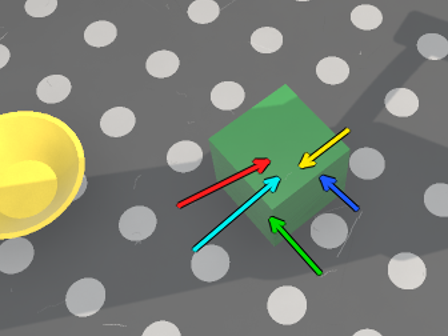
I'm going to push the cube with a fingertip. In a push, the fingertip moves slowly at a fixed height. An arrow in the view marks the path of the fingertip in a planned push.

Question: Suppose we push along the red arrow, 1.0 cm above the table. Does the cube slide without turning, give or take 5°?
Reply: No
